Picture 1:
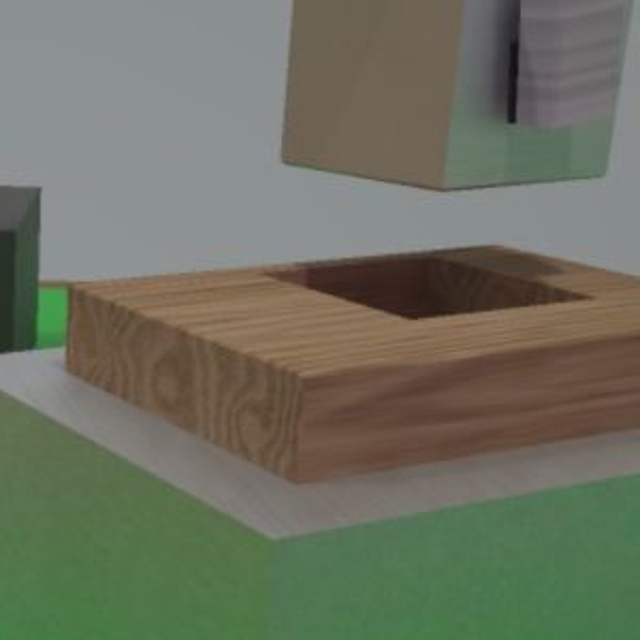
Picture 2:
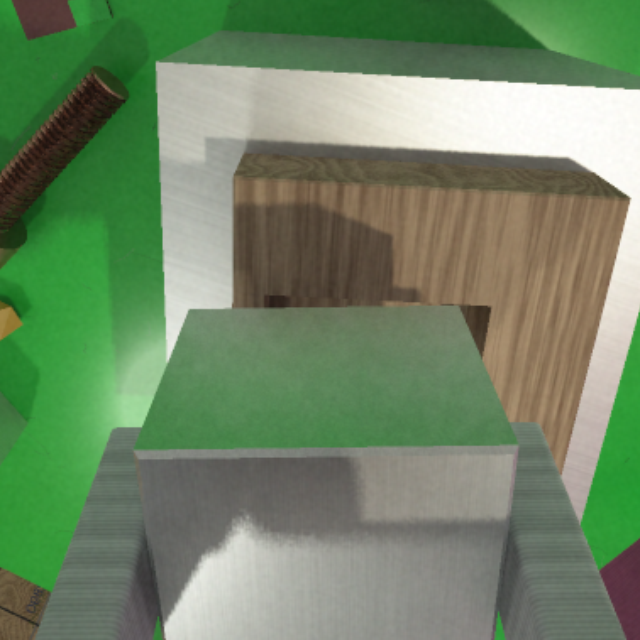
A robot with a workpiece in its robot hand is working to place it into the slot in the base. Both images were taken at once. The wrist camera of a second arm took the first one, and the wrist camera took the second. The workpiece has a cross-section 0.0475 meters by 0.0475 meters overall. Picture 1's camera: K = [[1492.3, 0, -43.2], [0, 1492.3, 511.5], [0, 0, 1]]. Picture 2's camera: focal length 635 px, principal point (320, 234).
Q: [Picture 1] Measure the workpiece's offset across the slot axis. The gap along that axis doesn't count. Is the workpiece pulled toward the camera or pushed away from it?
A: pushed
